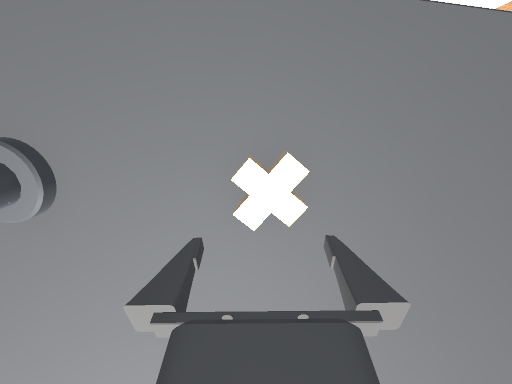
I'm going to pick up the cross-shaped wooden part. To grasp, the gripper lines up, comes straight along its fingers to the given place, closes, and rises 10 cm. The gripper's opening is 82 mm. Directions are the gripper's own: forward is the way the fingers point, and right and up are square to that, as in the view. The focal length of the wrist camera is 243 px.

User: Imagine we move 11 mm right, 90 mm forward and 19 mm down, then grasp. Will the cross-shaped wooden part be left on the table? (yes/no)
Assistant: no

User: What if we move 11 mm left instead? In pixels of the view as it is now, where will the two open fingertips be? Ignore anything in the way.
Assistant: (187, 243) and (307, 241)

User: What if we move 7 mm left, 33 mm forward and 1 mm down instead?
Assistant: (202, 215) and (306, 213)

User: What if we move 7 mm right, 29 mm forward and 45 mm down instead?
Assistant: (225, 256) and (319, 254)

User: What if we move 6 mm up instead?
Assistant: (201, 236) and (325, 234)
